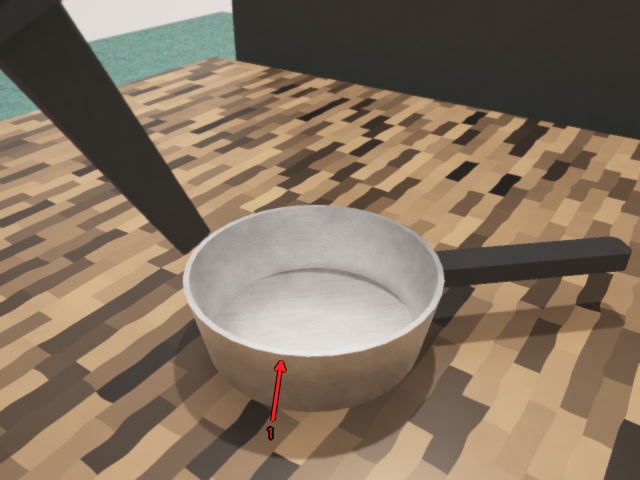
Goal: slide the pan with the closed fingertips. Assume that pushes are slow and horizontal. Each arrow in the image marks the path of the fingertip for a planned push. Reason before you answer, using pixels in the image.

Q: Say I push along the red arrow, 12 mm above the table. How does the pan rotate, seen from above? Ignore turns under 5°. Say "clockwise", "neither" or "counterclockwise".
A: Center of mass: (327, 307)
Path: (272, 419) to (281, 362)
Looking along the push, its line passes 26 mm left of the center of mass.
Pushing on the left turns it clockwise.
Answer: clockwise
